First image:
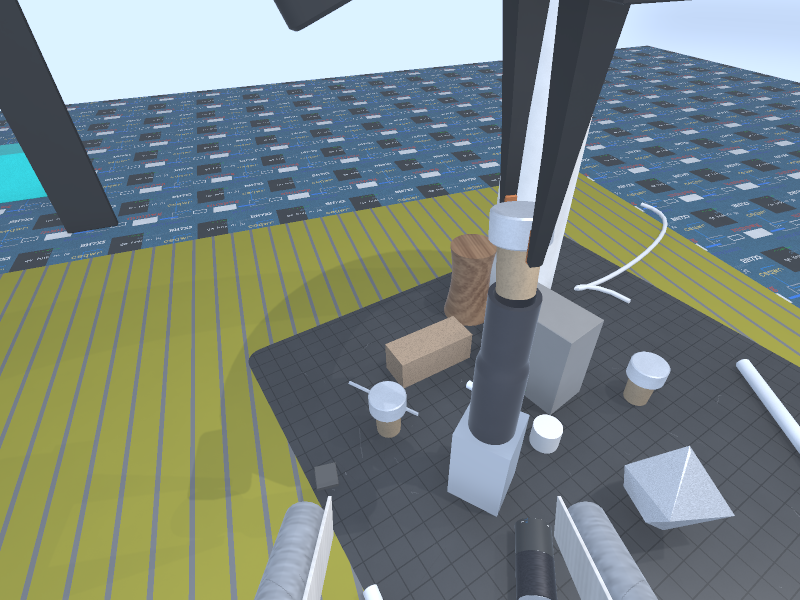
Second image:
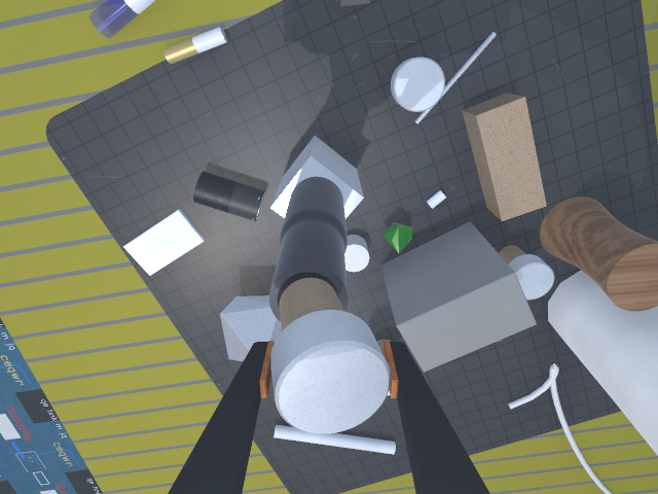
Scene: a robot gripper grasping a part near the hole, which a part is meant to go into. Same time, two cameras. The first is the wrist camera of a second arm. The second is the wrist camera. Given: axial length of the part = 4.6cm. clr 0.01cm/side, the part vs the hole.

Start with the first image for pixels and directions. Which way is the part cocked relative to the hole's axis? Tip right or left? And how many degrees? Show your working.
Tip at (515, 291)
30 mm back along its center line: (520, 239)
If it were straight, that would be at (523, 244)
The difference has a component of 4.6 px left
At about 1.99 px/mm, that's 4.6 / 1.99 = 2.3 mm
Its tail end leans asin(2.3 / 30) = 4° that way, so its tip points right
Answer: 4 degrees right
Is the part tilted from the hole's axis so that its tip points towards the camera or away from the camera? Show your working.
If it were straight, the part would be seen about 53° from end-on
It's seen about 64° from end-on
Its tail end leans 64 - 53 = 11° away from the camera, so its tip points towards the camera
Answer: towards
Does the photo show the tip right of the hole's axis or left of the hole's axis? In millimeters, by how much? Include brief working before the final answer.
Tip at (515, 291), hole at (515, 294)
Gap along the axis ≈ 2.3 mm
Pushed straight in, it lands at (515, 294)
Its miss has a component of 0.0 px left
Scale that way ≈ 1.86 px/mm
Offset = 0.0 / 1.86 = 0.0 mm
Answer: 0.0 mm
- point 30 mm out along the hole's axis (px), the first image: (523, 248)
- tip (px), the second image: (308, 303)
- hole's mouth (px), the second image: (308, 300)
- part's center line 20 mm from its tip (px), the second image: (317, 335)
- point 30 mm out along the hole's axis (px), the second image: (304, 350)
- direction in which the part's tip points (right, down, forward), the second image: [-0.20, -0.41, 0.89]
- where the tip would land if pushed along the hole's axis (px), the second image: (308, 300)
